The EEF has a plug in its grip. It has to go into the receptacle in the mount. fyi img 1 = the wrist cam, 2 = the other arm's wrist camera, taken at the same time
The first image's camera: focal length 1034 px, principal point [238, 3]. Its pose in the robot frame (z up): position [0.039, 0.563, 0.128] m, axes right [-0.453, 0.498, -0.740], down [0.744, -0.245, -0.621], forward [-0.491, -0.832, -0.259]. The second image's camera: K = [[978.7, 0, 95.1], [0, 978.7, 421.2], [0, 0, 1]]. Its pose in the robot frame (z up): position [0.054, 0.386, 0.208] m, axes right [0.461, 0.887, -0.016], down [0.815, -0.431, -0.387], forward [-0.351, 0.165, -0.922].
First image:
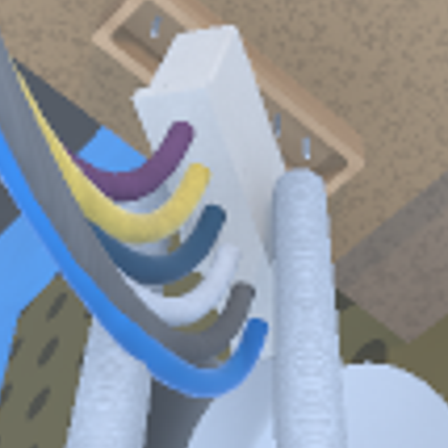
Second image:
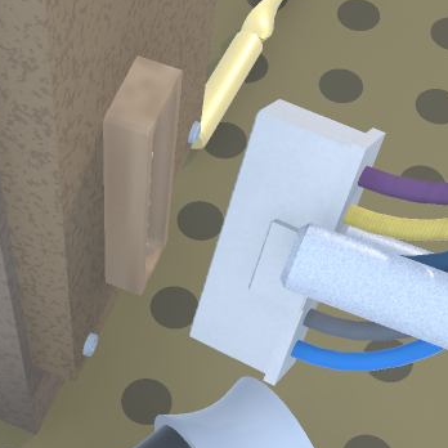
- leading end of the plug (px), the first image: [249, 153]
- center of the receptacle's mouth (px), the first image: [232, 102]
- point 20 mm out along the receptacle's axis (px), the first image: [224, 183]
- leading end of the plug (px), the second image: [230, 224]
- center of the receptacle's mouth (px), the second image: [159, 195]
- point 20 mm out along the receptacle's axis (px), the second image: [281, 238]
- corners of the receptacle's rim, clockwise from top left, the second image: [177, 85], [163, 243], [144, 284], [153, 133]
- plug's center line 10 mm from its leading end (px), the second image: [288, 250]
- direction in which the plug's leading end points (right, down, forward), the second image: [-0.84, -0.46, 0.30]
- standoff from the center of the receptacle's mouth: 11.6 mm
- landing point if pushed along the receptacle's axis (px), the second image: [161, 199]
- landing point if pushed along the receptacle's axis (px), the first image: [252, 108]
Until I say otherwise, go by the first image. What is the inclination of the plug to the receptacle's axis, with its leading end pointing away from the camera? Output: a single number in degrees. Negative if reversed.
-4
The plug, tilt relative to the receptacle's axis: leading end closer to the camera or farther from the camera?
closer
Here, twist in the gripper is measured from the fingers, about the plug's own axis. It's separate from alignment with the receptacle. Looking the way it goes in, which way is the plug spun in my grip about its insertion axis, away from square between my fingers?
Counterclockwise
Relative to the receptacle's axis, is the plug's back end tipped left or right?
left
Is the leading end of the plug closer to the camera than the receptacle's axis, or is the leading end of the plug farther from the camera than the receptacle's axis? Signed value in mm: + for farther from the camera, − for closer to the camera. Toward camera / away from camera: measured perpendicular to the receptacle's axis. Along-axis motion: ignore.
0.7
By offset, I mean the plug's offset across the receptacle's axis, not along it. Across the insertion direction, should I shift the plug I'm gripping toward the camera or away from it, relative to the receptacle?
I should shift it toward the camera.
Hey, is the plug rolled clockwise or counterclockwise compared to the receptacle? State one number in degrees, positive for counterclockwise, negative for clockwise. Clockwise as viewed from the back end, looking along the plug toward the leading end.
-31
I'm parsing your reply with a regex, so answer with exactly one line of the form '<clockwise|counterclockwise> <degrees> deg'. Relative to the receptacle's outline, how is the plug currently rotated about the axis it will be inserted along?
clockwise 31 deg
